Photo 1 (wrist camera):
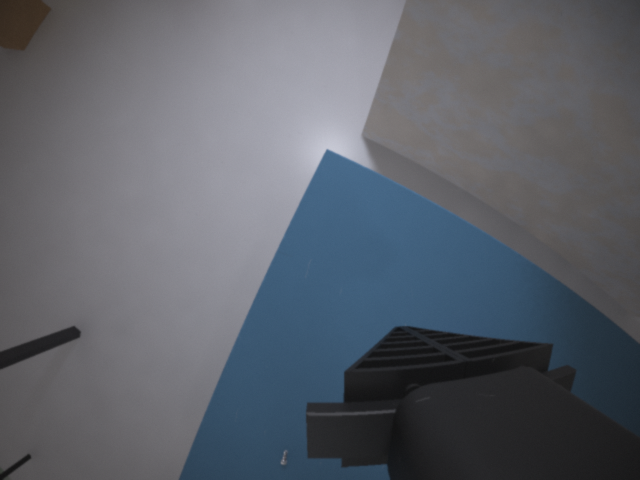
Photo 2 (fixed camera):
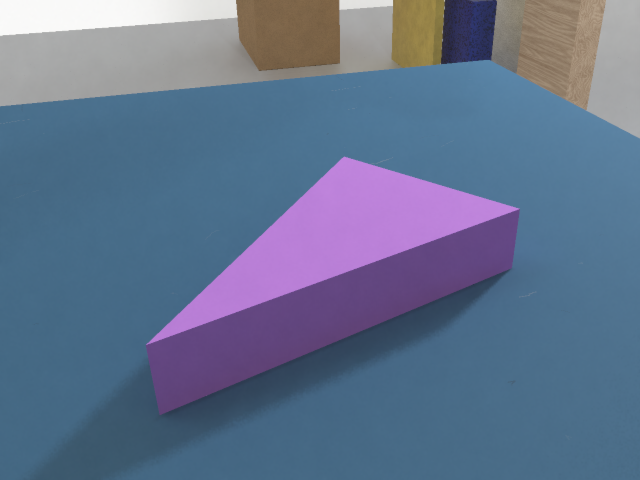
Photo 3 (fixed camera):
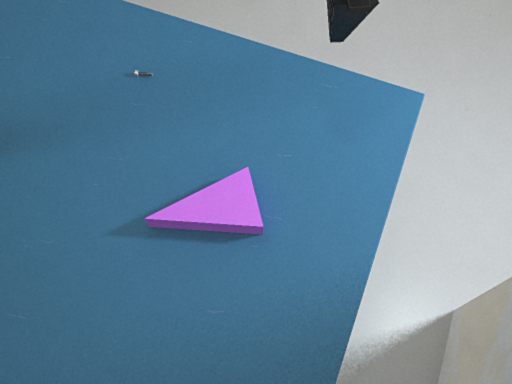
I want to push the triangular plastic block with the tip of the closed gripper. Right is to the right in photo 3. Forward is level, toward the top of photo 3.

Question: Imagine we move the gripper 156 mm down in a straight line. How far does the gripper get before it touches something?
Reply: About 143 mm
